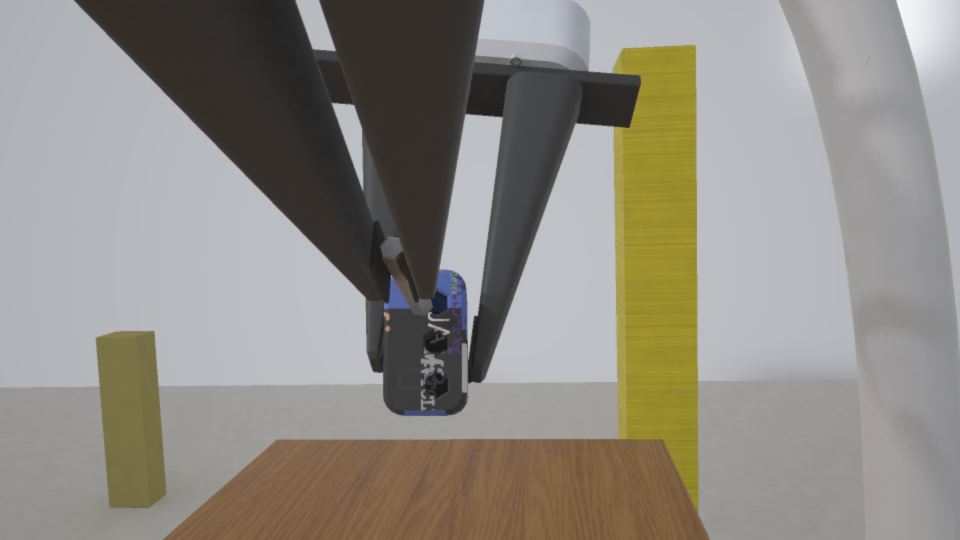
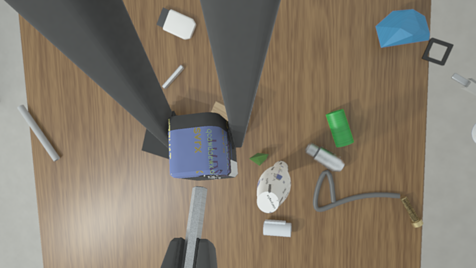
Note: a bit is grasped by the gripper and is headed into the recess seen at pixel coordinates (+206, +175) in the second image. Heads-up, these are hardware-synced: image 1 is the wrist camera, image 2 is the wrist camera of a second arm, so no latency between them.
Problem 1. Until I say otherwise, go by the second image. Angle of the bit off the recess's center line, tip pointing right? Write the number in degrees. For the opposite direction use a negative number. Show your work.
Tip at (200, 187)
30 mm back along its center line: (190, 257)
If it were straight, that would be at (203, 257)
The difference has a component of 12.8 px left
At about 2.36 px/mm, that's 12.8 / 2.36 = 5.4 mm
Its back end leans asin(5.4 / 30) = 10° that way, so its tip points right
Answer: 10
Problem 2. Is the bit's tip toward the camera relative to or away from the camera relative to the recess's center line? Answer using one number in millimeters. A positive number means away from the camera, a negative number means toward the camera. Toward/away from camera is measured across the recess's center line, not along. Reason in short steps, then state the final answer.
Tip at (200, 187), recess at (206, 175)
Gap along the axis ≈ 5.0 mm
Pushed straight in, it lands at (199, 176)
Its miss has a component of 0.5 px away from the camera
Scale that way ≈ 0.17 px/mm
Offset = 0.5 / 0.17 = 2.9 mm
Answer: 2.9
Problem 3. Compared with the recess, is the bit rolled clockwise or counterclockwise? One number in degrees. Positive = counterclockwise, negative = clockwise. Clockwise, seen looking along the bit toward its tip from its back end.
17
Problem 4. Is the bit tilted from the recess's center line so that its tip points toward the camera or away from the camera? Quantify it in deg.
10 deg away
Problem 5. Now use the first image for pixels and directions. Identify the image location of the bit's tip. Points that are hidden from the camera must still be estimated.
(421, 305)
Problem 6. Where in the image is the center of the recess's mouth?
(436, 302)
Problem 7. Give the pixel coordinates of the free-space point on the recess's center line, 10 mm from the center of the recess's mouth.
(434, 296)
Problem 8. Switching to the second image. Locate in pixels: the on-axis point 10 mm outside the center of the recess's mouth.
(207, 198)
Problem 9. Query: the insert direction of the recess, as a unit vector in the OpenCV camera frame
[-0.07, -0.98, 0.19]
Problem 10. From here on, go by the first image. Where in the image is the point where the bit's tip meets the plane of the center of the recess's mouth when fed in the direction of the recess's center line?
(423, 308)
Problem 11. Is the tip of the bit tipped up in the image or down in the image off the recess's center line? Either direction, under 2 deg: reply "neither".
down
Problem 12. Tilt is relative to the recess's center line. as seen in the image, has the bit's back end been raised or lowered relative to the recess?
it's been raised.
